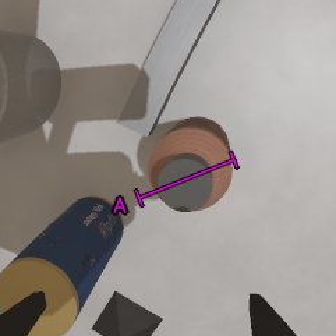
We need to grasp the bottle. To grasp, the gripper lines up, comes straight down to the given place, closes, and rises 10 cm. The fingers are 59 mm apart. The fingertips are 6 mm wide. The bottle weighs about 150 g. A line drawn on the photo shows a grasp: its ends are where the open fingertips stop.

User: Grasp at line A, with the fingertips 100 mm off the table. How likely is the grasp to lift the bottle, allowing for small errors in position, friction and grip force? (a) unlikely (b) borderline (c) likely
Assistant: c
